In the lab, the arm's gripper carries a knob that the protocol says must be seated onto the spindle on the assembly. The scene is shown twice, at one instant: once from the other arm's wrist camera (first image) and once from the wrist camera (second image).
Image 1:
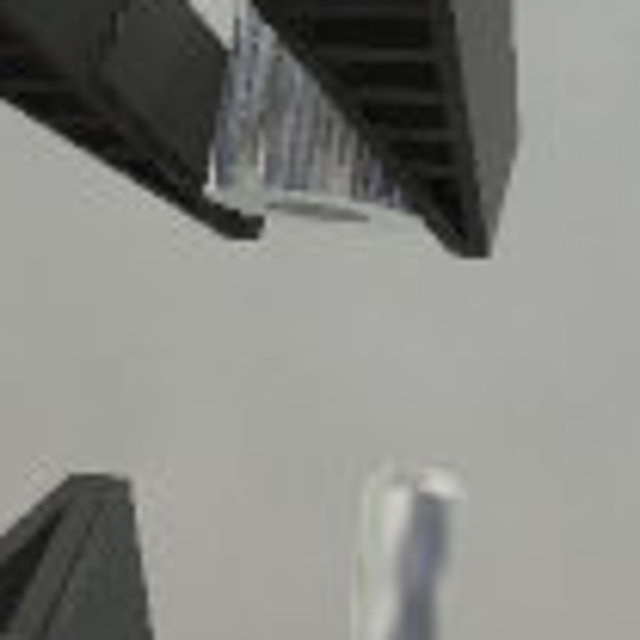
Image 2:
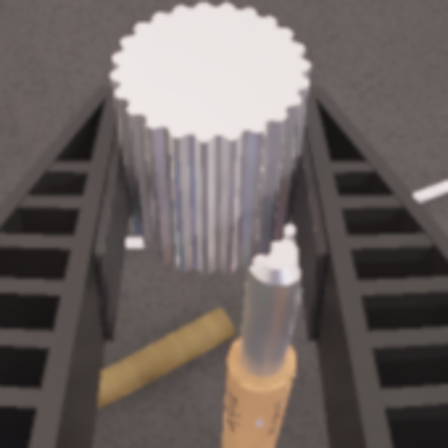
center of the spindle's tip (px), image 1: (418, 470)
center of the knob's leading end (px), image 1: (317, 211)
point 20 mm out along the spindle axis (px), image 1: (449, 230)
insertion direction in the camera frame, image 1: [-0.12, 0.99, -0.01]
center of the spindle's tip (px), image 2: (278, 253)
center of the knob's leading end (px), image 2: (210, 206)
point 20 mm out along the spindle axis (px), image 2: (290, 167)
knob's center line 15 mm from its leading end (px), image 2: (210, 117)
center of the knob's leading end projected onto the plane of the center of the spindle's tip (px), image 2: (209, 288)
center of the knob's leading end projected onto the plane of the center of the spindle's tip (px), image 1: (285, 453)

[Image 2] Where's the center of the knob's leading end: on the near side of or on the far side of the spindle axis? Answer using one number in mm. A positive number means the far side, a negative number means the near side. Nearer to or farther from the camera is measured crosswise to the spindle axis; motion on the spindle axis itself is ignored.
-6.4

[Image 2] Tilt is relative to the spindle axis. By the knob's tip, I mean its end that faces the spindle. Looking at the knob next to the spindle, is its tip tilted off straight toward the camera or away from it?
Its tip is tilted off toward the camera.

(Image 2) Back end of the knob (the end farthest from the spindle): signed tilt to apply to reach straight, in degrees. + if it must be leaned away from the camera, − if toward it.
-2°

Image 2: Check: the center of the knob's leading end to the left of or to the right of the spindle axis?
left

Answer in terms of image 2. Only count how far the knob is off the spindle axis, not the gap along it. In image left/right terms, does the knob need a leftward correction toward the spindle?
No

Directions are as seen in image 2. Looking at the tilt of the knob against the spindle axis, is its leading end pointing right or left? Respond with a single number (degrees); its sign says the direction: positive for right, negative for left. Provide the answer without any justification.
+1

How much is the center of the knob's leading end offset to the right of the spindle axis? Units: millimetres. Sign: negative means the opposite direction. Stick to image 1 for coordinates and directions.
-11.0

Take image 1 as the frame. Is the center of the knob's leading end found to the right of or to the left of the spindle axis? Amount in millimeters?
11.0 mm left
